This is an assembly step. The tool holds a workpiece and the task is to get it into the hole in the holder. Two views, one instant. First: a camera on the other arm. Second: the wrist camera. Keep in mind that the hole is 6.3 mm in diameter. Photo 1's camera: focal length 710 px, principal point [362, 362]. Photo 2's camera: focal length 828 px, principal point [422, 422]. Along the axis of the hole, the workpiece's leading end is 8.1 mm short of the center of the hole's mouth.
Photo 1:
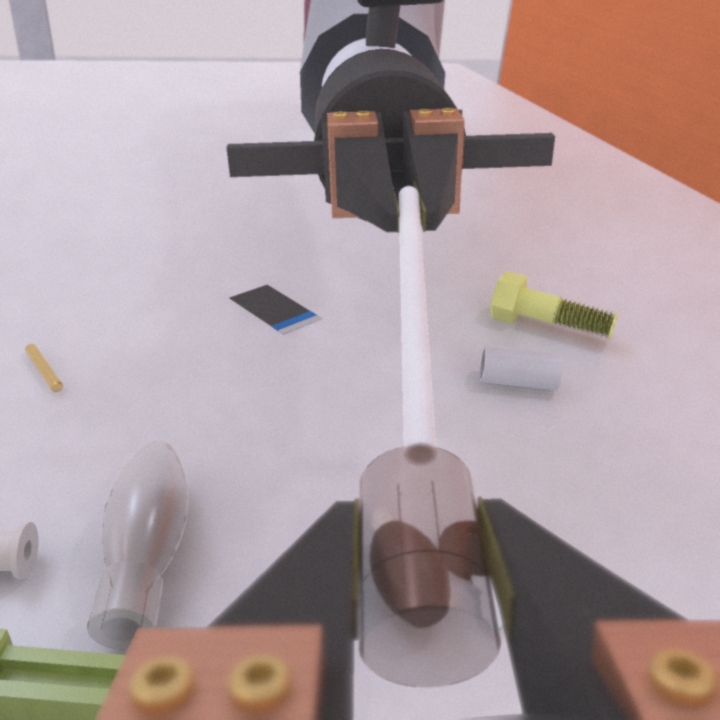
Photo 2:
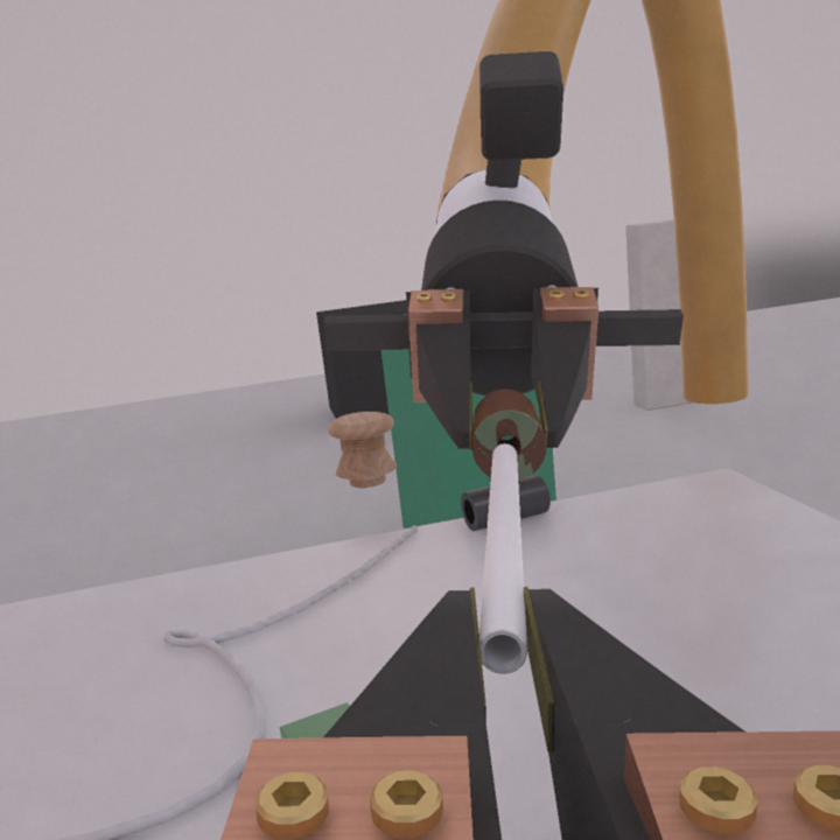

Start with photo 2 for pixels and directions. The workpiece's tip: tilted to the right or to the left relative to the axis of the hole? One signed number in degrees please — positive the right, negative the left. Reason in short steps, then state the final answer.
Tip at [504, 455]
50 mm back along its center line: [504, 511]
If it were straight, that would be at [513, 520]
The difference has a component of 9.4 px to the left
At about 5.12 px/mm, that's 9.4 / 5.12 = 1.8 mm
Its back end leans asin(1.8 / 50) = 2° that way, so its tip points to the right
Answer: 2

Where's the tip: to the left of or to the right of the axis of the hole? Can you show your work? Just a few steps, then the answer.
Tip at [504, 455], hole at [509, 446]
Gap along the axis ≈ 8.1 mm
Pushed straight in, it lands at [503, 448]
Its miss has a component of 5.5 px to the left
Scale that way ≈ 3.8 px/mm
Offset = 5.5 / 3.8 = 1.4 mm
Answer: Left

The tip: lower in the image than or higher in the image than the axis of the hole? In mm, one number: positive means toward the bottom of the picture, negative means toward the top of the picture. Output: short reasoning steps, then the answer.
Tip at [504, 455], hole at [509, 446]
Gap along the axis ≈ 8.1 mm
Pushed straight in, it lands at [503, 448]
Its miss has a component of 1.1 px toward the bottom of the picture
Scale that way ≈ 3.67 px/mm
Offset = 1.1 / 3.67 = 0.3 mm
Answer: 0.3

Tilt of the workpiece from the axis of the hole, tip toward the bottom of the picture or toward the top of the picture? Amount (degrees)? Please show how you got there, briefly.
Tip at [504, 455]
50 mm back along its center line: [504, 511]
If it were straight, that would be at [513, 520]
The difference has a component of 8.5 px toward the top of the picture
At about 4.86 px/mm, that's 8.5 / 4.86 = 1.7 mm
Its back end leans asin(1.7 / 50) = 2° that way, so its tip points toward the bottom of the picture
Answer: Down, 2 degrees
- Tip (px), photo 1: [420, 454]
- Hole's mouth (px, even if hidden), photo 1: [415, 485]
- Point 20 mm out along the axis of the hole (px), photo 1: [408, 411]
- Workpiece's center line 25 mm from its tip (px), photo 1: [416, 369]
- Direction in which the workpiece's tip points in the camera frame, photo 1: [-0.03, 0.62, -0.79]
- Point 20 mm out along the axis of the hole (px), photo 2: [512, 467]
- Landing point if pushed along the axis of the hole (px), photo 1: [423, 486]
